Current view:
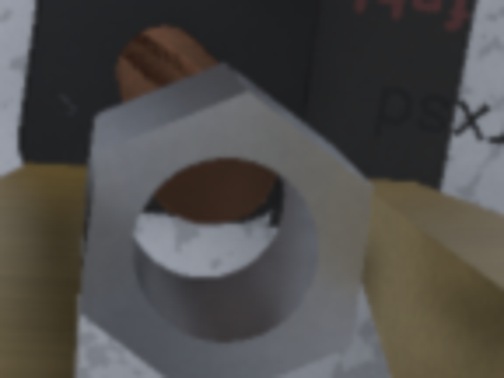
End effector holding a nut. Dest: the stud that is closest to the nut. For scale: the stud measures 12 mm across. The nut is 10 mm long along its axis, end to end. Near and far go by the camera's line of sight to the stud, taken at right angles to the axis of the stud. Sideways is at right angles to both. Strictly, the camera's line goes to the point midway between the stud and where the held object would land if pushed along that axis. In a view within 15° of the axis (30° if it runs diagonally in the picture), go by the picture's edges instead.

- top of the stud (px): [211, 158]
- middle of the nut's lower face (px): [204, 197]
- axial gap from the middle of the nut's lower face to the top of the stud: 3.0 mm
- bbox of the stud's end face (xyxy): [143, 90, 279, 227]
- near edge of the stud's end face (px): [181, 97]
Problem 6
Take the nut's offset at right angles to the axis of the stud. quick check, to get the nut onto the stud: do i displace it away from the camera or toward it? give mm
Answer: toward the camera, 1.6 mm
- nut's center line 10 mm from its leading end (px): [225, 249]
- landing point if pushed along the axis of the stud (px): [199, 185]
